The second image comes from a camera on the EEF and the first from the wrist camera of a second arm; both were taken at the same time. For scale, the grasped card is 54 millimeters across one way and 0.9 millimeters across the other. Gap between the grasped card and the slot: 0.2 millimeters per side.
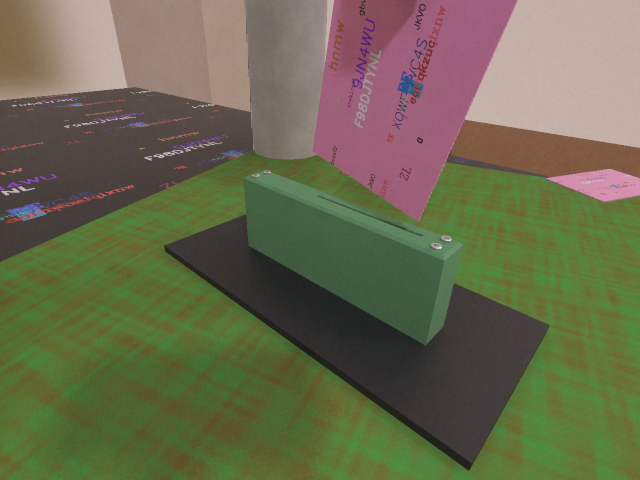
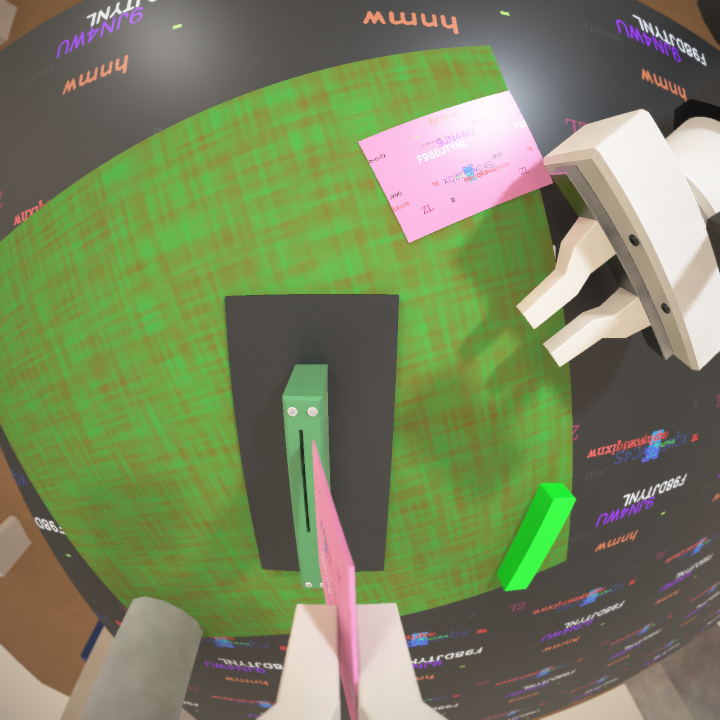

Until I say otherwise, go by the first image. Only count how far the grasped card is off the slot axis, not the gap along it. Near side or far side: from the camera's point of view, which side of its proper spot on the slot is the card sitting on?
Near side

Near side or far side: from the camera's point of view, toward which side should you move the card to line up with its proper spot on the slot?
Far side

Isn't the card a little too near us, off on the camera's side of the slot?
Yes

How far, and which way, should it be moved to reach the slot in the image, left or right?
2.3 mm right

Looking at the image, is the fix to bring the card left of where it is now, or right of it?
The fix is to bring it right.

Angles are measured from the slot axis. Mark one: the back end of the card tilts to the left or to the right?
right

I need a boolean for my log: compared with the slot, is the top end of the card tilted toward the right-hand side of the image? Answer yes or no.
yes

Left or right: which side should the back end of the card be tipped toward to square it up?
Left

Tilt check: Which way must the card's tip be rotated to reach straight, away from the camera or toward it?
The tip must be rotated 16.0° toward the camera.
